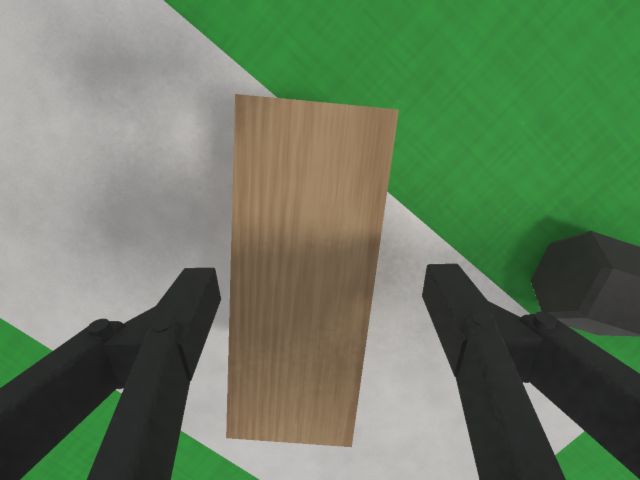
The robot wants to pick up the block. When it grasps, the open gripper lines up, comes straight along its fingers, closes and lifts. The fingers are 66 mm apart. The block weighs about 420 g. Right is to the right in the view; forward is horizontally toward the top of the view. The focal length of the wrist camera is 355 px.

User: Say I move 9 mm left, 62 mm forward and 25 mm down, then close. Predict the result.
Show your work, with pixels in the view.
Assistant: Open fingertips: (198, 87) and (389, 84)
Their height above the table: 84 mm
Way in: clear.
The fingers overlap it by 5 mm from their tips.
They meet a corner or a slope.
That's too steep for friction to hold.
Answer: It slips out as the fingers close.

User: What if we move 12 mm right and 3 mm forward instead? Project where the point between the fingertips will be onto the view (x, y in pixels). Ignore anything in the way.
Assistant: (359, 275)

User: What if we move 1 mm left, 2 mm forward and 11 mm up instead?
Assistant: (316, 289)

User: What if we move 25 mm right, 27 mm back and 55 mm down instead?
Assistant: (371, 292)

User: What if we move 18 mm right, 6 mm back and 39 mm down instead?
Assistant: (361, 261)

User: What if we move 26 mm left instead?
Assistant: (240, 283)

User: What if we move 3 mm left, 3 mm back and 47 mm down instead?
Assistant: (313, 249)

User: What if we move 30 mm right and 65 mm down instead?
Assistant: (380, 233)

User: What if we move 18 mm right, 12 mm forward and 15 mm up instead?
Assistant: (387, 263)
